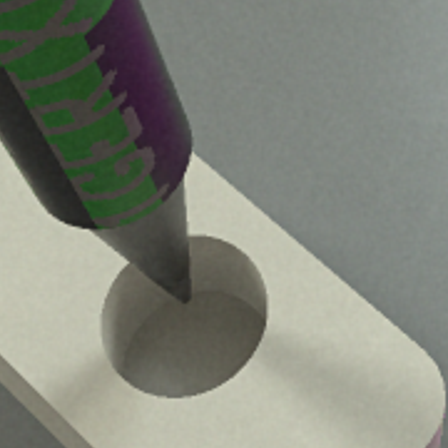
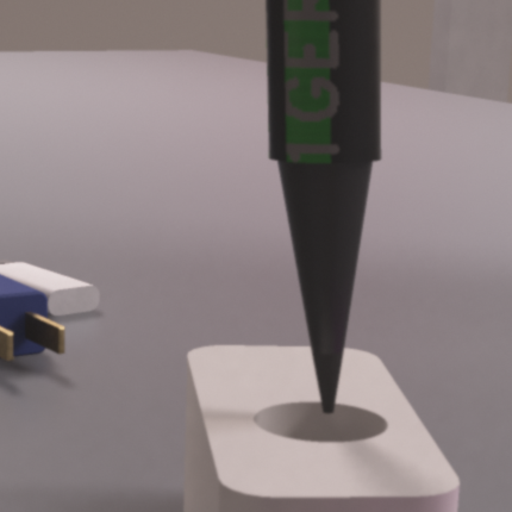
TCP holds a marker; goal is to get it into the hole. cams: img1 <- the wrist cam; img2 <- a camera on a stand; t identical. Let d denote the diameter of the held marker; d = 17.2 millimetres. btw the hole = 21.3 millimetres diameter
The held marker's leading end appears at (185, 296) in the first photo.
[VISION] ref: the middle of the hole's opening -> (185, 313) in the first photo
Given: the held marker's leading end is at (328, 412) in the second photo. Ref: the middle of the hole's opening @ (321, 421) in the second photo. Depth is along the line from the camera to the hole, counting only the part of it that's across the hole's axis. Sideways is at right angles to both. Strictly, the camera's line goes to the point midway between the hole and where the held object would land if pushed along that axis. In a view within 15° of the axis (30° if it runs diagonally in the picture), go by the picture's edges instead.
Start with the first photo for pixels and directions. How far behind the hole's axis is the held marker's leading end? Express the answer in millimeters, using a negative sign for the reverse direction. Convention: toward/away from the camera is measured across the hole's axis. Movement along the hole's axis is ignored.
2

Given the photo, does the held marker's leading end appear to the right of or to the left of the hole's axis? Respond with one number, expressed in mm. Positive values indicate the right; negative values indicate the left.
1

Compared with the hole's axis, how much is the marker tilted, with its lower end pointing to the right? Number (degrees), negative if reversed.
5

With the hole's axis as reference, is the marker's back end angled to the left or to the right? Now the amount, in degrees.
Left, 5°

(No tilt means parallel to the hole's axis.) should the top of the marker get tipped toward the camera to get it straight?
yes
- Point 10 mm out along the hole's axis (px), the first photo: (176, 284)
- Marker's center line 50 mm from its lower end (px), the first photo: (88, 108)
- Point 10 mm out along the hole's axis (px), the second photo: (324, 360)
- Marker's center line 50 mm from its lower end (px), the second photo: (324, 92)
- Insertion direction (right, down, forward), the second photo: [-0.09, 0.95, 0.31]
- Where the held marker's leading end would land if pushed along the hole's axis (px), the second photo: (328, 419)
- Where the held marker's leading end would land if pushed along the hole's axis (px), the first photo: (186, 300)

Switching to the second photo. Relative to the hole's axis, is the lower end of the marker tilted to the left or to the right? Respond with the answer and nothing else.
Right

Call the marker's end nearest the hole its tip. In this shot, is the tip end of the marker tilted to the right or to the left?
It's tilted to the right.
